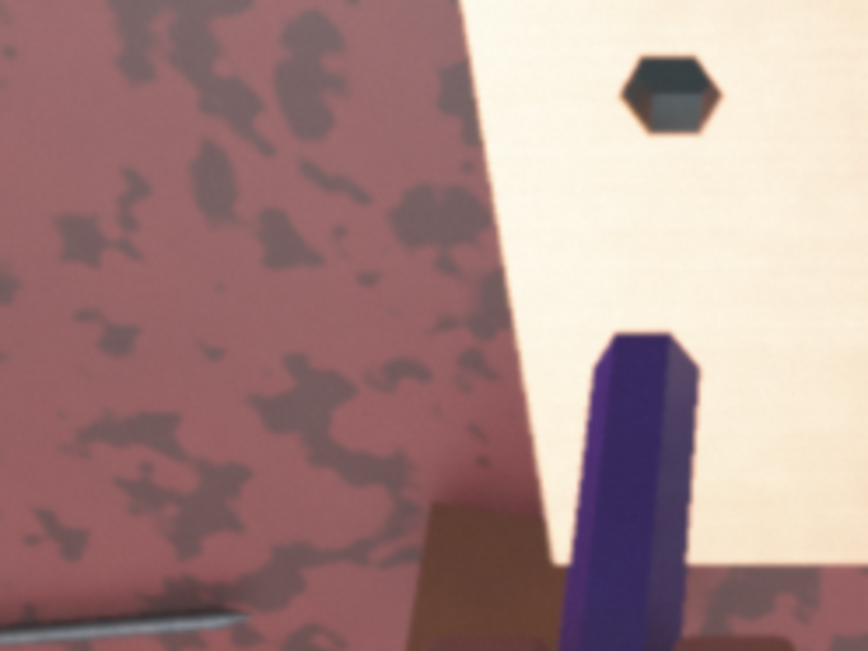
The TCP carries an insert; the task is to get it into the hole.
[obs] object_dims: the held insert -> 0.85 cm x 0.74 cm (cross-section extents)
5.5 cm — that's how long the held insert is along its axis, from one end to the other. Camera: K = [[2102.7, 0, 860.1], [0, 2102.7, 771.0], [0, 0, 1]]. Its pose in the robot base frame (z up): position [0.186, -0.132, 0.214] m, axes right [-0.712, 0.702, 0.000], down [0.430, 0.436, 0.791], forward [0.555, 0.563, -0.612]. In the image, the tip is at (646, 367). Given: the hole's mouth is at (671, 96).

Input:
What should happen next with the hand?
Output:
It's lined up and straight, so slide it straight in.
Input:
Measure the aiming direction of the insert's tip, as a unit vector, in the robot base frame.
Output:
[0.00, 0.00, -1.00]
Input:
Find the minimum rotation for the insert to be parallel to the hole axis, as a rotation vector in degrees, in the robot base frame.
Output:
[0, 0, 0]
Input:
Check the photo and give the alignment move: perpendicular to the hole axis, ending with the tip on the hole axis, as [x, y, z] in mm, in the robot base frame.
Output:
[0.2, 0.1, 0.0]
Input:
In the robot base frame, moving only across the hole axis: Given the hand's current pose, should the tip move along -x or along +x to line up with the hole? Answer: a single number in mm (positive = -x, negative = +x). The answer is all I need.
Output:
-0.2
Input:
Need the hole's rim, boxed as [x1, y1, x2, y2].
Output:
[622, 56, 719, 134]
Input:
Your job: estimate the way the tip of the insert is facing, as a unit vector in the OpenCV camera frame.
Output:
[0.00, -0.79, 0.61]
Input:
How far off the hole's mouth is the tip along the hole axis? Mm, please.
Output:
35.6 mm
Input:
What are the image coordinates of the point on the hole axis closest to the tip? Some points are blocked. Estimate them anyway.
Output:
(645, 369)
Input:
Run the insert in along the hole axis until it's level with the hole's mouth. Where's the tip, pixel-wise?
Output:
(672, 94)
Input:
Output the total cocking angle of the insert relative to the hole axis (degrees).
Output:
0
